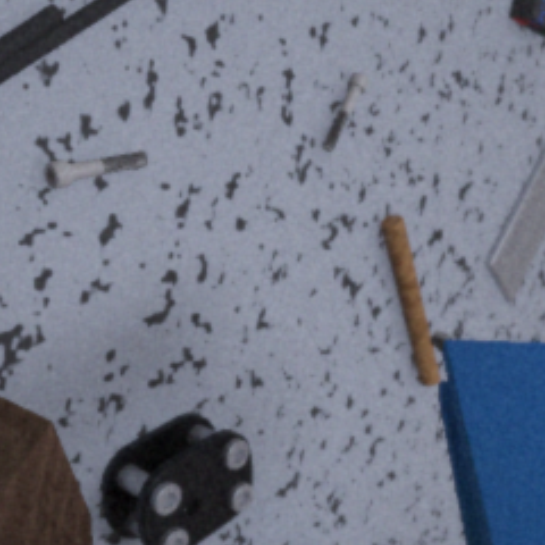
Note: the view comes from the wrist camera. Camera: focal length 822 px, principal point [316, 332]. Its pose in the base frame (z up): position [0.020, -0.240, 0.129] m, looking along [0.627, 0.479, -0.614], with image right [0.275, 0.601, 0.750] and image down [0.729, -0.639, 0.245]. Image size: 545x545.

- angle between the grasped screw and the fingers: 46 degrees
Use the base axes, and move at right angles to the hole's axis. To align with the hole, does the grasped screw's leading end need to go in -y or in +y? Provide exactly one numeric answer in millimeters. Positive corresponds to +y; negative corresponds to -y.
-34
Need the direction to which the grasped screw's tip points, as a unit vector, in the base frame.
[-0.13, 0.15, -0.98]
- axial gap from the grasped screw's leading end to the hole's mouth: 45 mm
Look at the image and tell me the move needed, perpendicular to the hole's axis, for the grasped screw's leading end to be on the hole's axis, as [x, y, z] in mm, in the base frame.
[33.5, -33.9, 0.0]
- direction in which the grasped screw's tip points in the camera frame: [-0.68, -0.43, 0.59]
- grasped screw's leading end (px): [435, 337]
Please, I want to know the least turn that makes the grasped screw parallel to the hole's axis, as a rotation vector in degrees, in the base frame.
[-8, -8, 0]
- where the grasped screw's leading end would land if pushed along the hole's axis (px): [245, 281]
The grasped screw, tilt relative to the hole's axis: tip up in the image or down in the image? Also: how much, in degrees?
Hard to tell from this view: somewhere between 36 degrees up and 12 degrees down. A closer look or another angle would help.
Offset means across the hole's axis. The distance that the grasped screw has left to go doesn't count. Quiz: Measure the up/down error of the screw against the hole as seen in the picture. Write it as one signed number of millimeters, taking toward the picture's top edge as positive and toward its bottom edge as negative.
+46 mm
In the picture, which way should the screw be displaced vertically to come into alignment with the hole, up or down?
Down
